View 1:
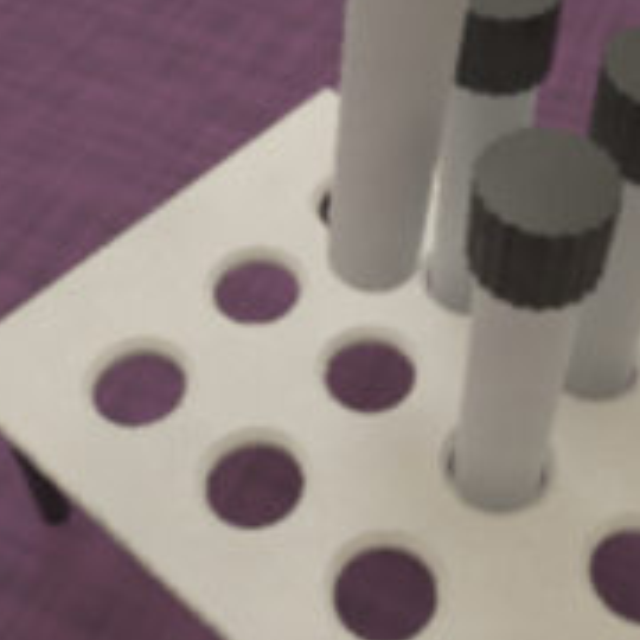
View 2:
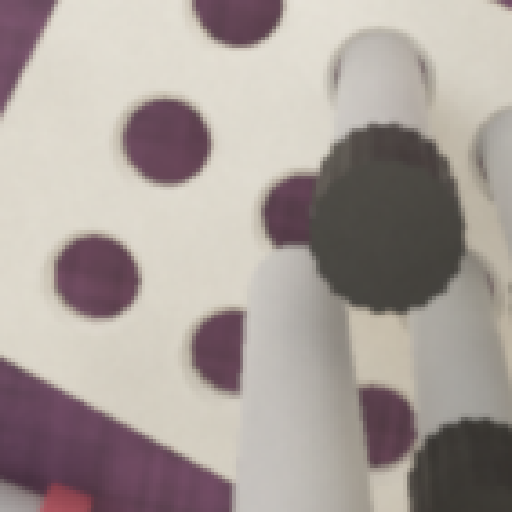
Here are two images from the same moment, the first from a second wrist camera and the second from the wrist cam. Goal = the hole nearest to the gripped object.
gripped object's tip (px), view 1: (372, 260)
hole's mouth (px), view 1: (370, 369)
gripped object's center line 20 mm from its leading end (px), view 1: (387, 149)
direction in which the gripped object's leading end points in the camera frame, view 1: [-0.12, 0.67, 0.73]
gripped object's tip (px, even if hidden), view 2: (296, 290)
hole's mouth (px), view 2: (306, 221)
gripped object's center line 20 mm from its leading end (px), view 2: (298, 372)
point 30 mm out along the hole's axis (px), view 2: (292, 320)
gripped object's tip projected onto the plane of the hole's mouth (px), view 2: (306, 217)
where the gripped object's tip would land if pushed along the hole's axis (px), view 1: (371, 365)

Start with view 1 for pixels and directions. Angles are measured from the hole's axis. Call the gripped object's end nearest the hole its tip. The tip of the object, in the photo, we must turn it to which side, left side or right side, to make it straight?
right

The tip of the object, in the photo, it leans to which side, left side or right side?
left

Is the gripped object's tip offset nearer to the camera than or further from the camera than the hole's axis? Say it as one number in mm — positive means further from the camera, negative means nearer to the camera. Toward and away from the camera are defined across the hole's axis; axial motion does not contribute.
0.6
